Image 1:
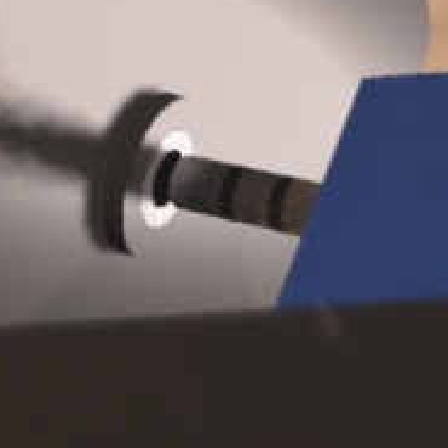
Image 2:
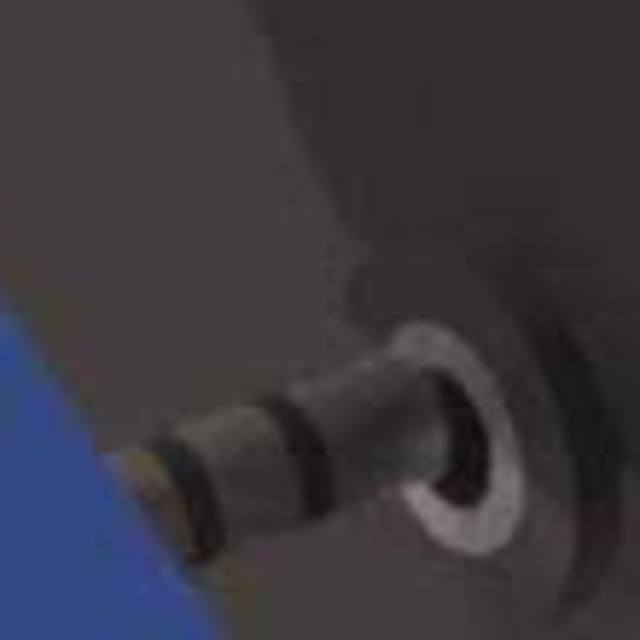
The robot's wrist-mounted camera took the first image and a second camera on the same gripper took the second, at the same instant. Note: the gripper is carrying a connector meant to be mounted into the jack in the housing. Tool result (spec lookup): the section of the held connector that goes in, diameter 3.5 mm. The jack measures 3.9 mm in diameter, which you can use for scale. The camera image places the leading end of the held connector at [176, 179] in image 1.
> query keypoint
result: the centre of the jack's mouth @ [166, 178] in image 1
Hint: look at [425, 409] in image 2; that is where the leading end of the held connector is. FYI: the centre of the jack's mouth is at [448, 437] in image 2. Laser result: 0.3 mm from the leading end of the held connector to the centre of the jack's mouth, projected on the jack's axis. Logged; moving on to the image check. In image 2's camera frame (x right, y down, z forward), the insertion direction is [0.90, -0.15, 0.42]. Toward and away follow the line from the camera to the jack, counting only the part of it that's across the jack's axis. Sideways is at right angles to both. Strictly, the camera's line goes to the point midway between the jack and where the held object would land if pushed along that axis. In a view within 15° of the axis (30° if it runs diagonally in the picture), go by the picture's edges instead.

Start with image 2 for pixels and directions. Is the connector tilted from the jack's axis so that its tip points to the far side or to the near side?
near side
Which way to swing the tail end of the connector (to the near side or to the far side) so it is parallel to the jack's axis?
near side
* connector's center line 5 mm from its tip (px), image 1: [243, 194]
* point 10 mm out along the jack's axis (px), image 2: [139, 531]
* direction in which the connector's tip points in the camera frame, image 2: [0.90, -0.22, 0.37]
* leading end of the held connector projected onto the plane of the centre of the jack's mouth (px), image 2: [433, 407]
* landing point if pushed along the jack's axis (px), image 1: [173, 178]
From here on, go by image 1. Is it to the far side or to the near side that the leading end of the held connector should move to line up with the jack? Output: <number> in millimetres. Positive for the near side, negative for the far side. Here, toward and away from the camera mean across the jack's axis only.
1
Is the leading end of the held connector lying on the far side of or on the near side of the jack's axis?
far side
